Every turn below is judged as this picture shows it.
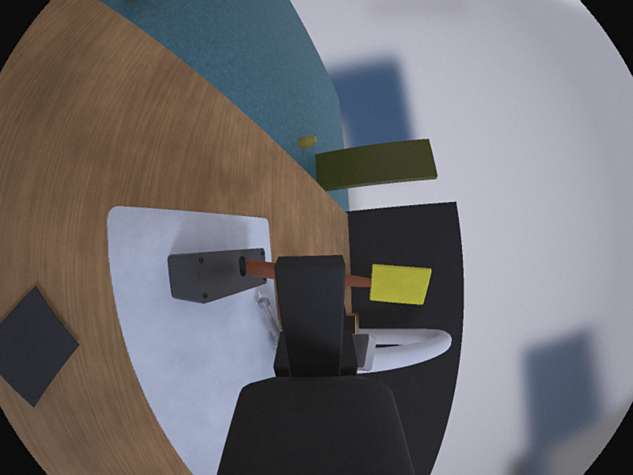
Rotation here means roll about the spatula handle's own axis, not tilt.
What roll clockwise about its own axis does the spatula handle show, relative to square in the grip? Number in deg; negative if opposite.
-10

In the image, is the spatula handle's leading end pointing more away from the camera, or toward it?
Away
